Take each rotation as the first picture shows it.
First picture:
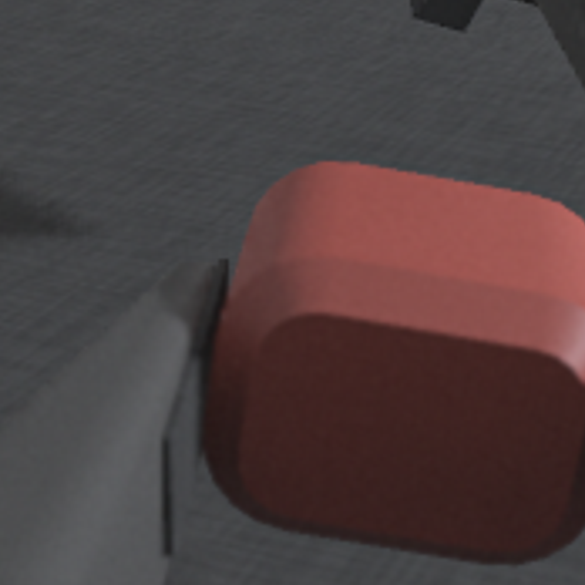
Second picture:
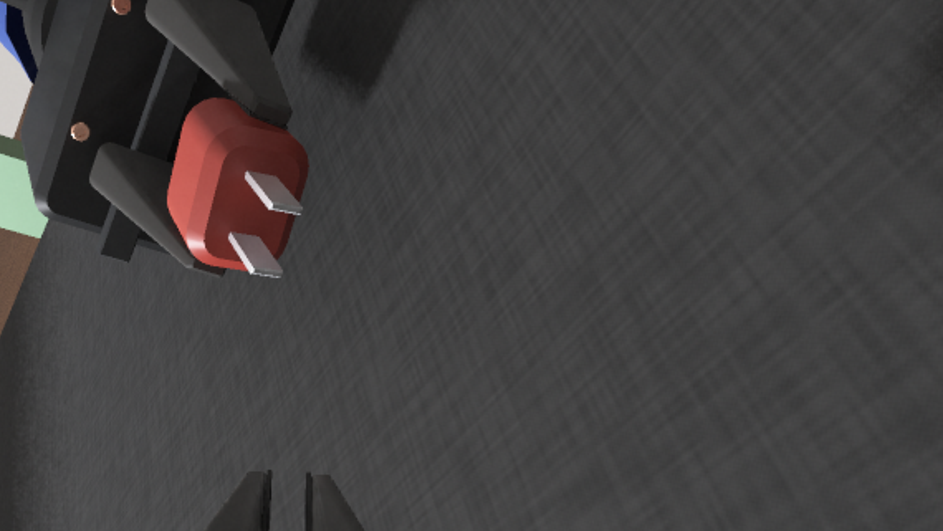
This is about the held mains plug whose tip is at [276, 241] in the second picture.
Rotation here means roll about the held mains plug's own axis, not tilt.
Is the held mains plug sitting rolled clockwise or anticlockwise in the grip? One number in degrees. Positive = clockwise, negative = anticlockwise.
8
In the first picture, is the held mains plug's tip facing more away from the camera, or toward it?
away
